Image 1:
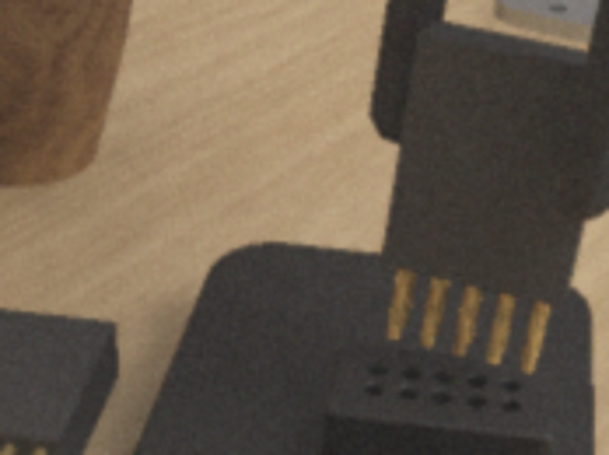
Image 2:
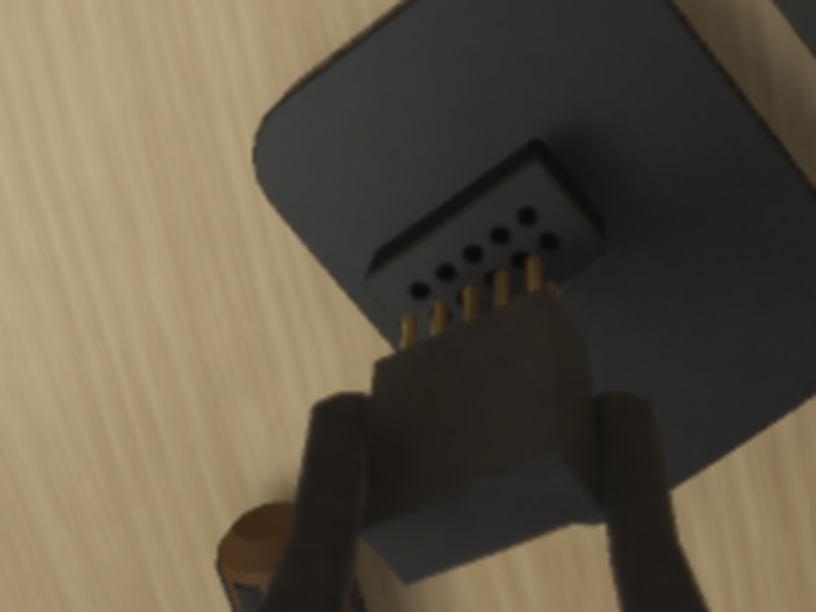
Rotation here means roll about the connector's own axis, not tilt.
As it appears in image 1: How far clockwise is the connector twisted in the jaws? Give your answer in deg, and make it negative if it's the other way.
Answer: -30
